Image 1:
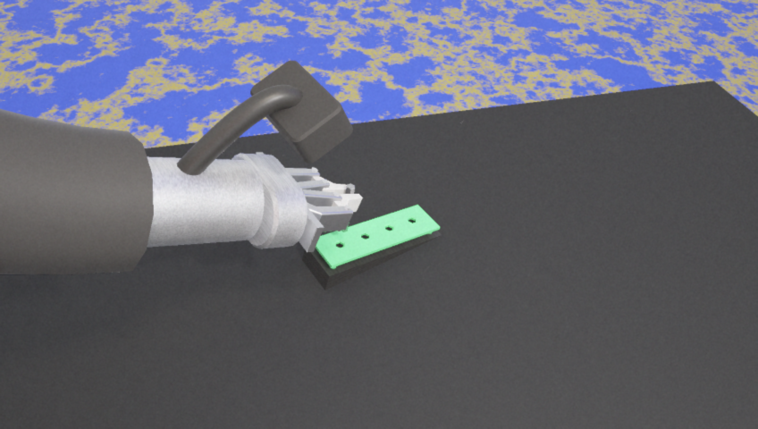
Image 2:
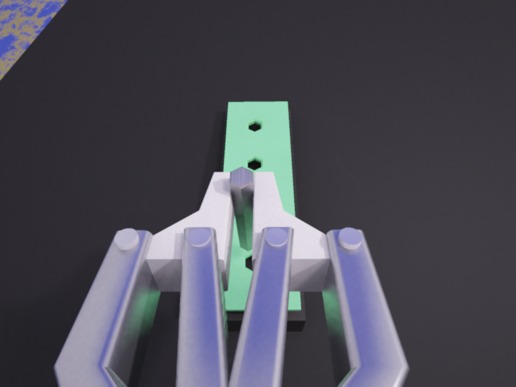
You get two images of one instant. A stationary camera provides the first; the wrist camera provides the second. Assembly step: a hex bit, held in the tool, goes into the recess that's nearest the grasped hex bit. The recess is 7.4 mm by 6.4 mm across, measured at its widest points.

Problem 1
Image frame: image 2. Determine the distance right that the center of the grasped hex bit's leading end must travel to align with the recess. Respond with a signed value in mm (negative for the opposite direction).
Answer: 1.2

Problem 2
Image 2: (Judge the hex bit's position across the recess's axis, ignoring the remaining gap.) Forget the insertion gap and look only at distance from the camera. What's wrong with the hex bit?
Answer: Too far from the camera.

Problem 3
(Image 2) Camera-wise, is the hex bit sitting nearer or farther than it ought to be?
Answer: farther

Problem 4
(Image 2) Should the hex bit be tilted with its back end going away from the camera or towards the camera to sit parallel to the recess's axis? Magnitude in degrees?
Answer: 0°

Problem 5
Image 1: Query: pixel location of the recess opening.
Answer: (339, 244)

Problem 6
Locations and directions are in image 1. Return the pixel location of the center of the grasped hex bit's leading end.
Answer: (343, 229)

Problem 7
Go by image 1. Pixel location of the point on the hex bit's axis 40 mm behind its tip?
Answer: (350, 188)

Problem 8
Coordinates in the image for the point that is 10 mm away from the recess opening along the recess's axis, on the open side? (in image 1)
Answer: (341, 234)

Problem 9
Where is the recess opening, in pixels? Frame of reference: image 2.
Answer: (253, 261)

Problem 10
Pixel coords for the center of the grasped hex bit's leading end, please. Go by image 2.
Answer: (248, 243)

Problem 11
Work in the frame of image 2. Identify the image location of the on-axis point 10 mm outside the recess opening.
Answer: (252, 252)

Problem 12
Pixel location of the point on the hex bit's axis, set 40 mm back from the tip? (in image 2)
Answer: (241, 182)

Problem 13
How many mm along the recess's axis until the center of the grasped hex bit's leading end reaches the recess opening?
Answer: 12.8 mm

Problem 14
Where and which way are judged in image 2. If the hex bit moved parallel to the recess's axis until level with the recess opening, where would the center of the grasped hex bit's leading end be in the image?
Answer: (249, 255)

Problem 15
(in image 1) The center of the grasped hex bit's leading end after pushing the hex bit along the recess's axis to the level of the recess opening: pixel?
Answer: (341, 242)

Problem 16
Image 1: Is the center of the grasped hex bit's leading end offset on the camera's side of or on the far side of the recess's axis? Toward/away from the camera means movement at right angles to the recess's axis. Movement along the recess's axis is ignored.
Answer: Far side

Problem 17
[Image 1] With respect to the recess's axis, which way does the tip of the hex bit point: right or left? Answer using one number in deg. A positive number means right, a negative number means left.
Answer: 0
